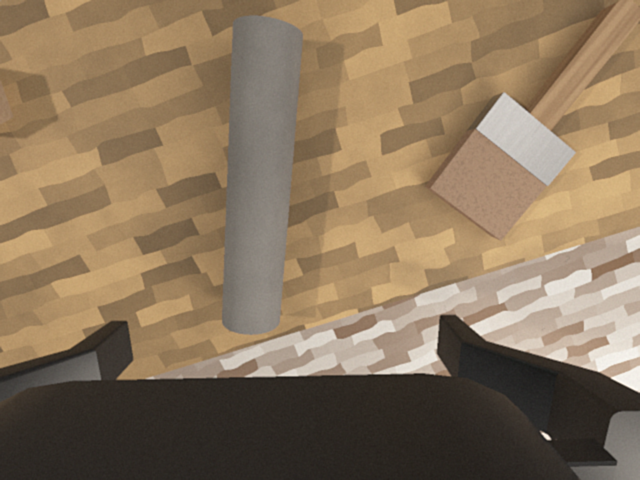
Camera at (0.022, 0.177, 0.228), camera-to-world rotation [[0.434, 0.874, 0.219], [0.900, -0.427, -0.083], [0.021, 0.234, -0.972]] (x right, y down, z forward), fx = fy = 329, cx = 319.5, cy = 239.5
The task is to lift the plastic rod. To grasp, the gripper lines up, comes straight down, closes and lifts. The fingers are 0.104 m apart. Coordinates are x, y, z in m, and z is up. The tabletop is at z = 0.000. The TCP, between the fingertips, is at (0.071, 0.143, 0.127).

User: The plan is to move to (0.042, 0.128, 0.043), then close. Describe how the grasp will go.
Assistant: The fingers miss it, and close on air.
